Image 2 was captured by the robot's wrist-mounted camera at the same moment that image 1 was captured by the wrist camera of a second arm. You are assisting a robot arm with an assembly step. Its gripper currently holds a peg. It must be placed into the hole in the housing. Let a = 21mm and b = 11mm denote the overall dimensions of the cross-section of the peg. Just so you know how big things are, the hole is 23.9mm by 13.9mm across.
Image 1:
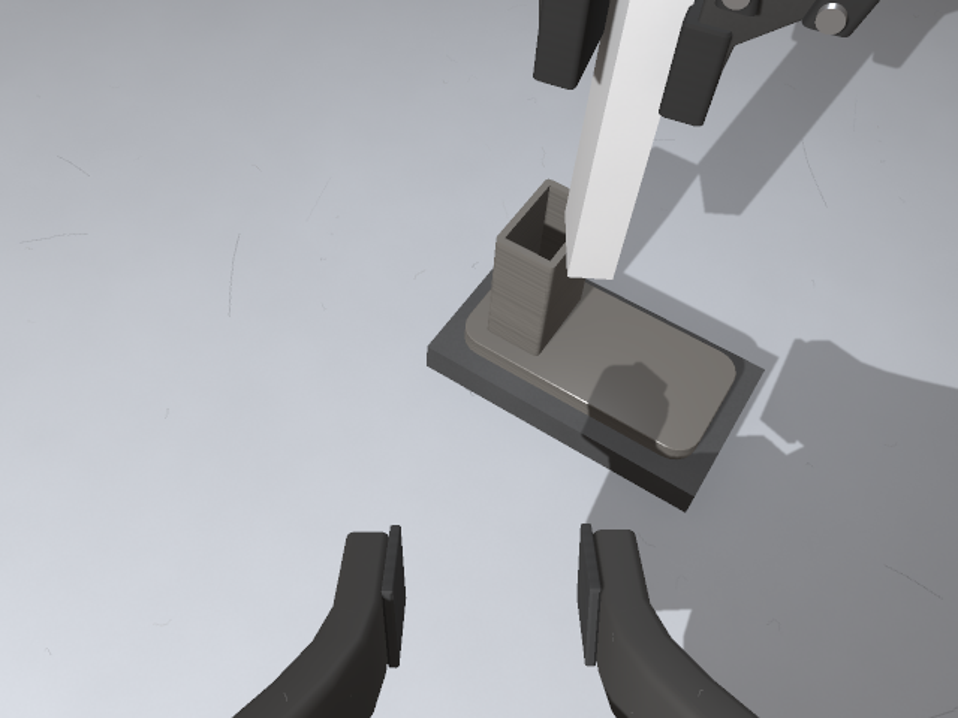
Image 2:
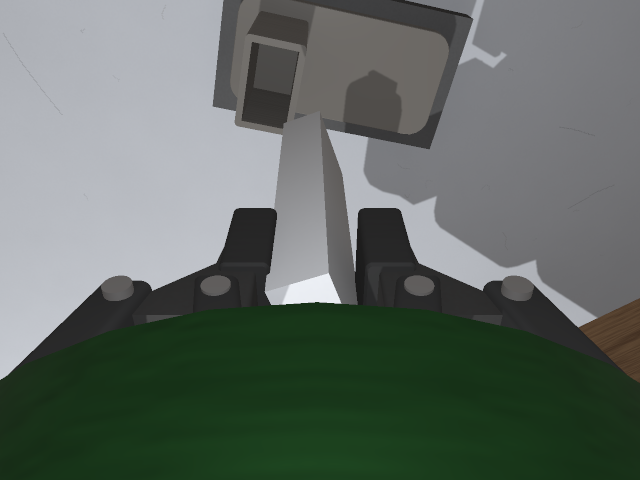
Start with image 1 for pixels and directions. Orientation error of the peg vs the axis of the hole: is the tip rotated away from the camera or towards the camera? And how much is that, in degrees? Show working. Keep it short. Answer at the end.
If it were straight, the peg would be seen about 43° from end-on
It's seen about 42° from end-on
Its rear end leans 43 - 42 = 1° towards the camera, so its tip points away from the camera
So: away, 1°
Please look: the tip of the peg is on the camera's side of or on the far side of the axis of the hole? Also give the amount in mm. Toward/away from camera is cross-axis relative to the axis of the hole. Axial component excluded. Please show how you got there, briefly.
Image 1: tip at (588, 245), hole at (550, 221)
Image 2: tip at (313, 149), hole at (269, 87)
Let g be the gap along the axis, d the offset away from image 1's camera, and s the offset to the right in image 1
s ≈ 10.7 mm
In image 1 it looks -4.2 mm out along the axis: 0.69 g + 0.72 d - 0.02 s = -4.2
In image 2 it looks 13.2 mm out along the axis: 0.29 g - 0.85 d - 0.44 s = 13.2
Solving: g = 12.0 mm, d = -17.0 mm
So: camera's side, 17.0 mm
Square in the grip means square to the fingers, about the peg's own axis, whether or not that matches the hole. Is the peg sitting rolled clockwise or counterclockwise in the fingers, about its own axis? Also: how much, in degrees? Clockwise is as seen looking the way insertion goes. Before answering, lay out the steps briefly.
Across its tip, its midline runs from (566, 243) to (610, 246)
Square in the fingers, that would run from (567, 238) to (609, 252)
So it's rolled about 19° counterclockwise
So: counterclockwise, 19°
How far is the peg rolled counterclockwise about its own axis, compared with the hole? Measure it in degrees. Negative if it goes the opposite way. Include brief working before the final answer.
Across its tip, its midline runs from (566, 243) to (610, 246)
Matched to the hole, that would run from (568, 235) to (607, 255)
So it's rolled about 31° counterclockwise
So: 31
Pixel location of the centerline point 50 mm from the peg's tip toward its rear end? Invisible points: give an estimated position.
(628, 80)
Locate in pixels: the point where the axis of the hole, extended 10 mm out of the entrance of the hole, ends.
(554, 195)
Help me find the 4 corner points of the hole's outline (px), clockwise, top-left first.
(550, 184), (593, 206), (550, 261), (504, 237)
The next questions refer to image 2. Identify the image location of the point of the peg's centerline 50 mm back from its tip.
(315, 238)
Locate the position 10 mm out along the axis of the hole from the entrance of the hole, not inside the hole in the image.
(266, 97)
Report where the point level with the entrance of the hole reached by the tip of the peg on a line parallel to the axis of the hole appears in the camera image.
(314, 134)
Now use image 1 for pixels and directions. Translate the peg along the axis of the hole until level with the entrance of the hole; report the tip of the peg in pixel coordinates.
(581, 276)
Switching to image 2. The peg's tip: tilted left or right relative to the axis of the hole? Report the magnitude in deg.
left, 1°
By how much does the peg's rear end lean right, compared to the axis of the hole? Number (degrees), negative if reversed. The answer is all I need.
1
